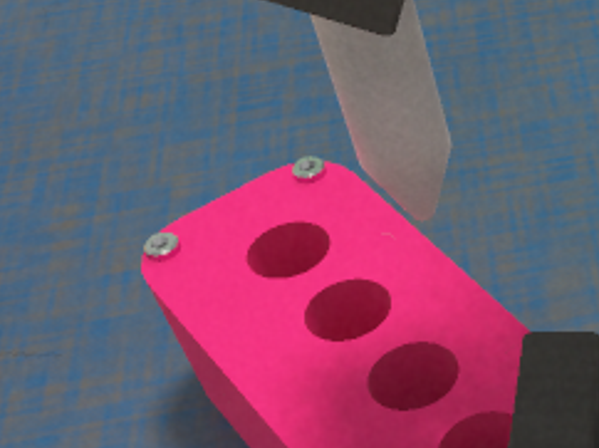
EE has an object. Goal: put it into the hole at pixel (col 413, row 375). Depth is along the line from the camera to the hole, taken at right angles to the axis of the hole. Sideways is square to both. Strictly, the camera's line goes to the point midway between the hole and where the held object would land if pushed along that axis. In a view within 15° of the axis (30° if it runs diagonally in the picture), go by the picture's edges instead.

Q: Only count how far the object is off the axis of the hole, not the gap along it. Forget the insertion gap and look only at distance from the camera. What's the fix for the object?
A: Move it toward the camera.

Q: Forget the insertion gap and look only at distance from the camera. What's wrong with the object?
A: Too far from the camera.

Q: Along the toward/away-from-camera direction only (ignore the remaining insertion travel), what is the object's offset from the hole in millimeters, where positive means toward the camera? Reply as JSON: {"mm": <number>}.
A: {"mm": -10.4}

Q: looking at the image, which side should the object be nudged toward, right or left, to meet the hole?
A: left

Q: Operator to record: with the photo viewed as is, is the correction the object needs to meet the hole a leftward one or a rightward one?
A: Leftward
